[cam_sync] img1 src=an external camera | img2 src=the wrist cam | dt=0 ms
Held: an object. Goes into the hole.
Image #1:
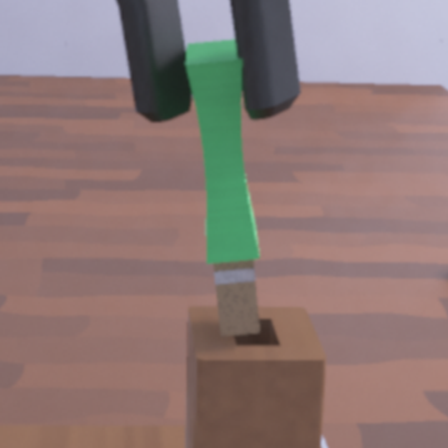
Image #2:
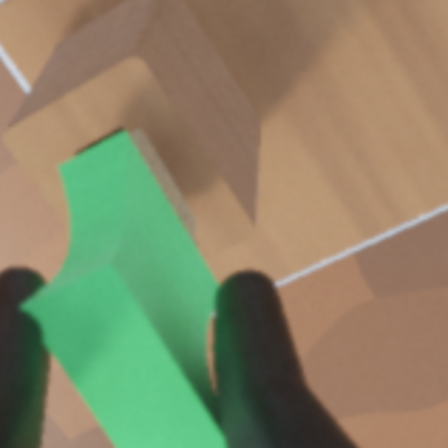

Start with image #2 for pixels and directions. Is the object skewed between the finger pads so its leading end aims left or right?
right
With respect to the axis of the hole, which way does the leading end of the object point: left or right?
left
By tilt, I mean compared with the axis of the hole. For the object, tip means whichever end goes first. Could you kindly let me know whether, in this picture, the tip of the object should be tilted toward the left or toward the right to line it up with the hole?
The tip should be tilted toward the right.
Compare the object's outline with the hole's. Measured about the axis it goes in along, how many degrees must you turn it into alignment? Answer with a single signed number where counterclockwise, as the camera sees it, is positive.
+4 degrees
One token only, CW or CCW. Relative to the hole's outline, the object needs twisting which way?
CCW
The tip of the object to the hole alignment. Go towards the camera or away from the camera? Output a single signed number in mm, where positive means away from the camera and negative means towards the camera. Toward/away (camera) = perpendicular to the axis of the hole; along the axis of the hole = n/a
2
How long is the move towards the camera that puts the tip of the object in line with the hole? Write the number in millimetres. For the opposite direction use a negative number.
-2
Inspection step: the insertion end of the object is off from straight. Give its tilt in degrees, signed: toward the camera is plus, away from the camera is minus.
-6°
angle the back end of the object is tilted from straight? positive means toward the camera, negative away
+6°
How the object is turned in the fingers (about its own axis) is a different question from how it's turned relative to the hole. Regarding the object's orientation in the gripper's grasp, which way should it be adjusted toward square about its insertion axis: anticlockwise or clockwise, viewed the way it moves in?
Clockwise
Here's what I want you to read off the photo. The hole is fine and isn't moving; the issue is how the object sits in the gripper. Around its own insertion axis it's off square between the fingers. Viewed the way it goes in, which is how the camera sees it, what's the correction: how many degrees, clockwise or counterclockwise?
31 degrees clockwise
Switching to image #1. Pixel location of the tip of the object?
(239, 321)
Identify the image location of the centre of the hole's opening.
(254, 331)
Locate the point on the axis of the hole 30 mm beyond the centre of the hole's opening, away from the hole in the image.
(261, 150)
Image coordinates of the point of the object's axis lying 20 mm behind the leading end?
(228, 203)
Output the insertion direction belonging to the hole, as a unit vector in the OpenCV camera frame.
[-0.04, 0.94, 0.33]
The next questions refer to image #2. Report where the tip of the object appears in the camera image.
(145, 182)
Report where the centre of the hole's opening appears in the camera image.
(129, 184)
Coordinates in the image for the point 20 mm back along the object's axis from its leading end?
(141, 257)
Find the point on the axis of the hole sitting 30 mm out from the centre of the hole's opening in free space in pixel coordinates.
(87, 324)
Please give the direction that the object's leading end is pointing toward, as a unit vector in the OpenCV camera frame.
[0.07, -0.39, 0.92]
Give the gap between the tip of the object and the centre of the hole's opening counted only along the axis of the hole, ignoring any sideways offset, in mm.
2
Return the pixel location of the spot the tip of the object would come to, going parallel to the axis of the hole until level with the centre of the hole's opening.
(146, 176)
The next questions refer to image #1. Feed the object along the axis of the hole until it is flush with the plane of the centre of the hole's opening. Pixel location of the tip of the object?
(239, 331)
